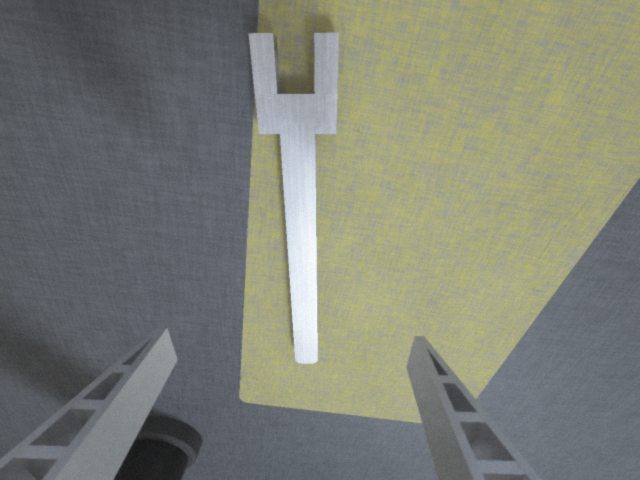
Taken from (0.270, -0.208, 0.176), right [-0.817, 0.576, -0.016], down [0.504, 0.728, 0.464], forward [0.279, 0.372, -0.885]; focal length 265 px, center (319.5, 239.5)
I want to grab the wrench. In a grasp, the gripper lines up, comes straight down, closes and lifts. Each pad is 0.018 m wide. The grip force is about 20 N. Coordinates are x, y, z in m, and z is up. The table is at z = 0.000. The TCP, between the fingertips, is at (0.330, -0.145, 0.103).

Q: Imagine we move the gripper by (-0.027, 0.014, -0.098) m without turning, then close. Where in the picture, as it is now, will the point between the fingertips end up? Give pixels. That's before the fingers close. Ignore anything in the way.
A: (348, 230)

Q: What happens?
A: It's held firmly, and lifts cleanly.
